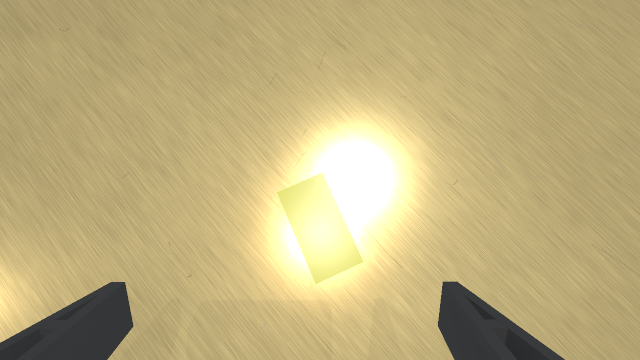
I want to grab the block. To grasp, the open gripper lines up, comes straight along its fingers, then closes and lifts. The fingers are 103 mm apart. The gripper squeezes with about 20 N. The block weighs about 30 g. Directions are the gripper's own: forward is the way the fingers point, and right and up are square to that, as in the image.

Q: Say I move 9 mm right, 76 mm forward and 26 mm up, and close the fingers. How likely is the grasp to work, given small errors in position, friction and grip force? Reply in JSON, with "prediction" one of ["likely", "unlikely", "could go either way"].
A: {"prediction": "could go either way"}
